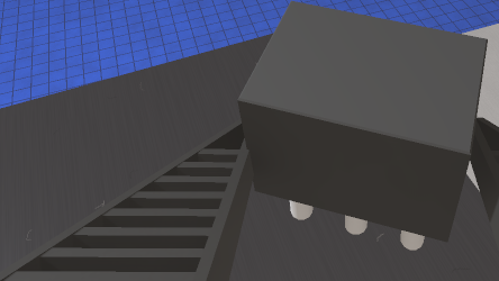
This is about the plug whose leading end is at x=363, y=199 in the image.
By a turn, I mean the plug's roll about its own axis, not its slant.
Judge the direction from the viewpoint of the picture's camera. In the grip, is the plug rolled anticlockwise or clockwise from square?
clockwise

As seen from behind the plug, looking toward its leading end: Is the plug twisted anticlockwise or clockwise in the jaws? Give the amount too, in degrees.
clockwise, 16°
